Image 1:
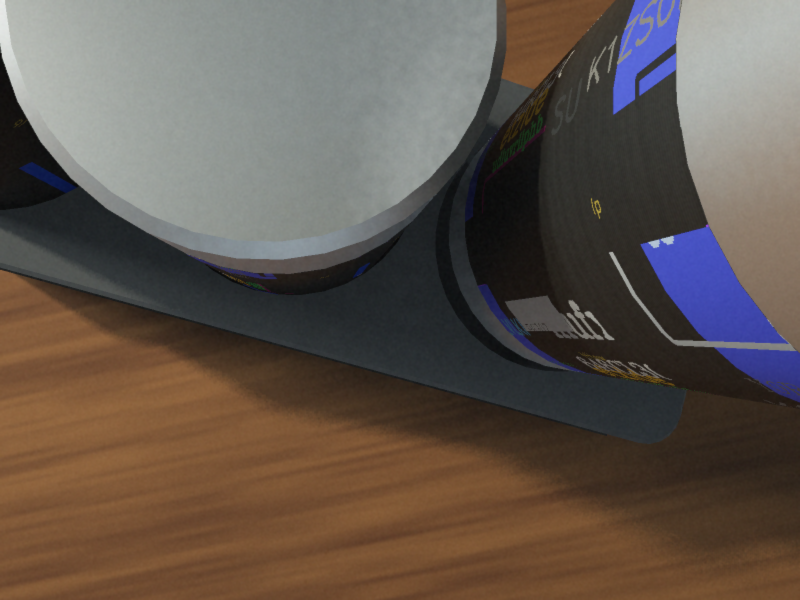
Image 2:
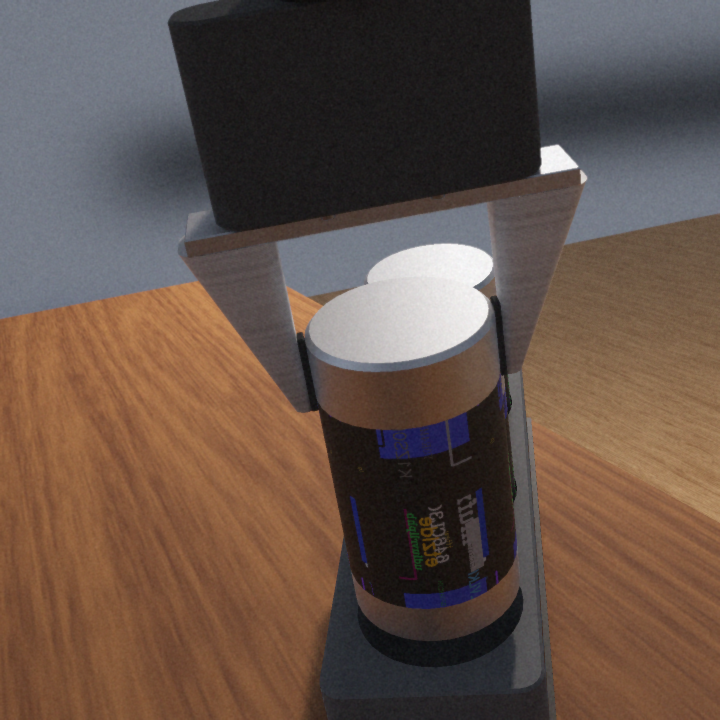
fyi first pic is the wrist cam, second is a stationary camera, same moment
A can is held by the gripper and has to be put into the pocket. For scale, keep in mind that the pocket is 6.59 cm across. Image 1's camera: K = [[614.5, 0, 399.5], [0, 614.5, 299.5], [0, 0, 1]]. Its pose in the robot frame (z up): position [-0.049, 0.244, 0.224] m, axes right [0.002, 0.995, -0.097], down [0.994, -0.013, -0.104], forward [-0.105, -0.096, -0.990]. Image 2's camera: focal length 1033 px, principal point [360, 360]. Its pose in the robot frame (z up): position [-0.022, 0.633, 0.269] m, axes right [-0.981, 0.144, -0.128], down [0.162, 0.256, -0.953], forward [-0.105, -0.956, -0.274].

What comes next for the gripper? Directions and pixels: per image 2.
It's lined up and straight, so guide it straight in.
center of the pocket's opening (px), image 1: [557, 246]
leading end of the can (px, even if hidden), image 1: [574, 239]
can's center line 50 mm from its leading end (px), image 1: [699, 195]
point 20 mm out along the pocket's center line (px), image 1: [591, 235]
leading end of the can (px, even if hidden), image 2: [437, 583]
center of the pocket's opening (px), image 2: [439, 604]
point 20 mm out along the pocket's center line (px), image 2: [433, 565]
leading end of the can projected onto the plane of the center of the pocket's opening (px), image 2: [440, 604]
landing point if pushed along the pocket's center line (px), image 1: [558, 244]
